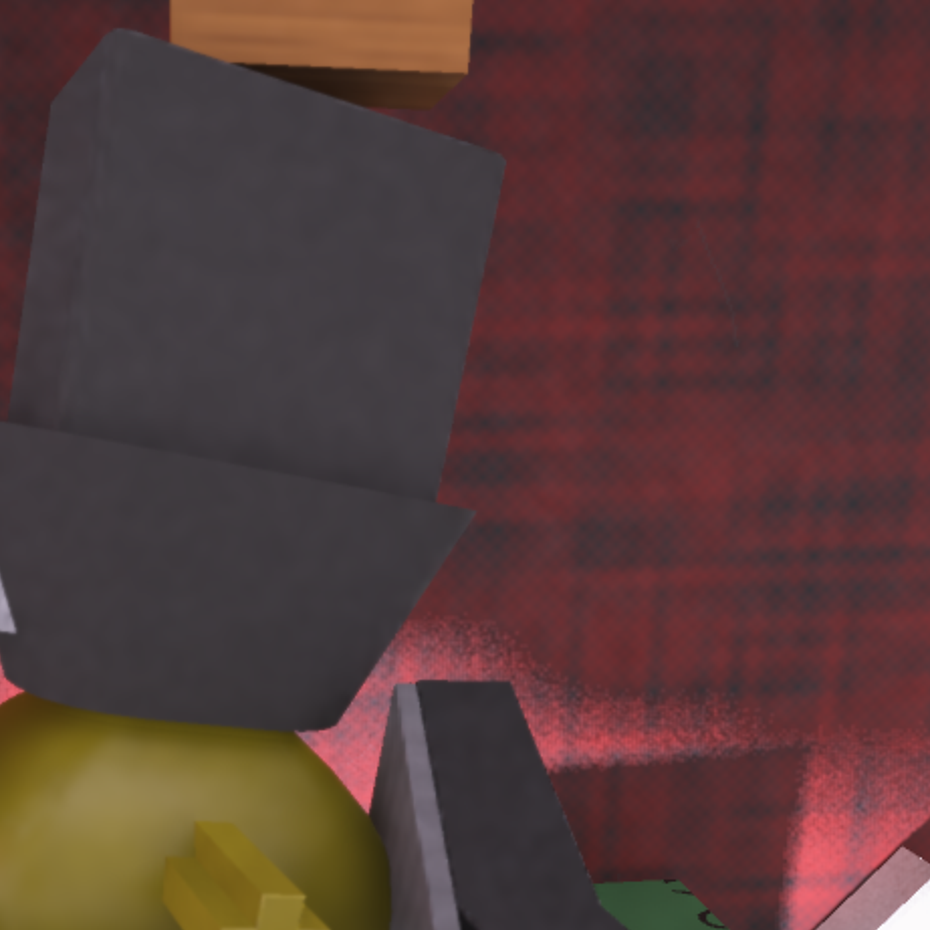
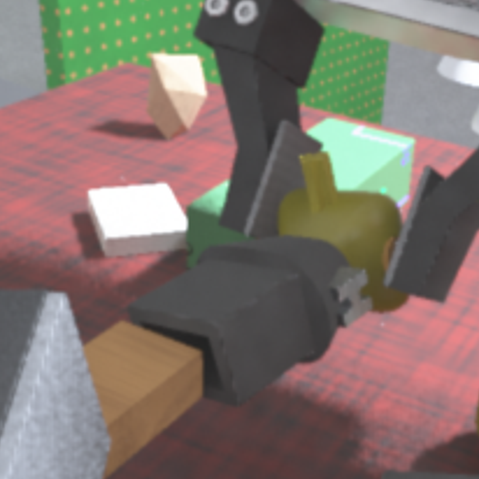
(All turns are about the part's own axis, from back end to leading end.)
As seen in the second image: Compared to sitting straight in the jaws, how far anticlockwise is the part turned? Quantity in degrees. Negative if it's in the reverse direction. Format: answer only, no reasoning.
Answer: 18
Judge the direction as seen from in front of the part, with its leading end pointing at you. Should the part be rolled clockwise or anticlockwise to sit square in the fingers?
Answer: Clockwise
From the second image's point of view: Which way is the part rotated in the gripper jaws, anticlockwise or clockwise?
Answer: Anticlockwise
